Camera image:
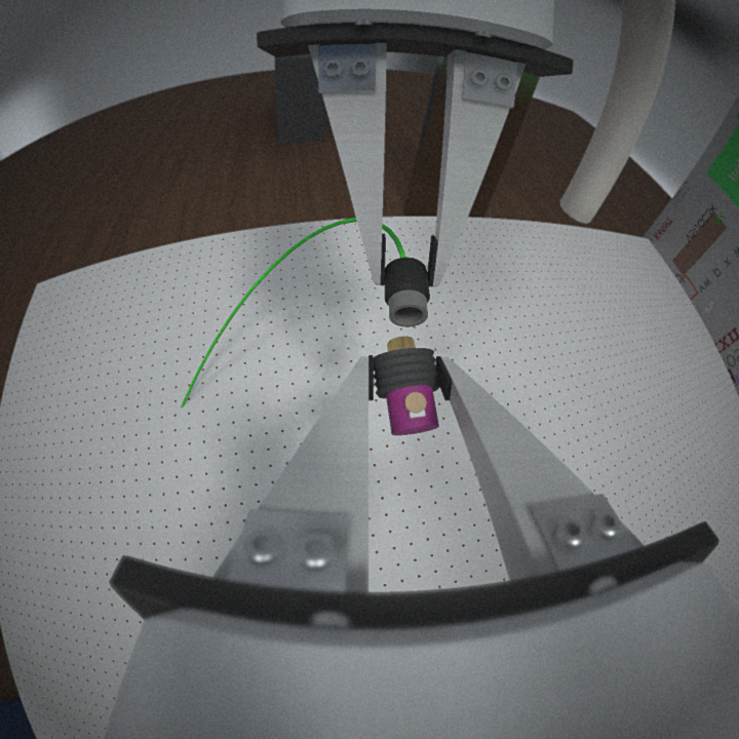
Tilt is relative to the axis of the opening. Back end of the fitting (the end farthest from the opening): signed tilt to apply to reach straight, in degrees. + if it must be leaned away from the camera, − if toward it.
-8°
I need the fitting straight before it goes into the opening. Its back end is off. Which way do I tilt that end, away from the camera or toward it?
Toward the camera.
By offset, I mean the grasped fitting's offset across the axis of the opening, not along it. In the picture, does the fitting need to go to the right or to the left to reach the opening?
It needs to go to the right.
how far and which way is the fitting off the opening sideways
3.5 mm left
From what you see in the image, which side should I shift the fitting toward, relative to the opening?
The right
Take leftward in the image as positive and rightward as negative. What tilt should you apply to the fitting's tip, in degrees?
-7°
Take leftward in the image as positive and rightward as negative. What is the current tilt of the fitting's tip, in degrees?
7°
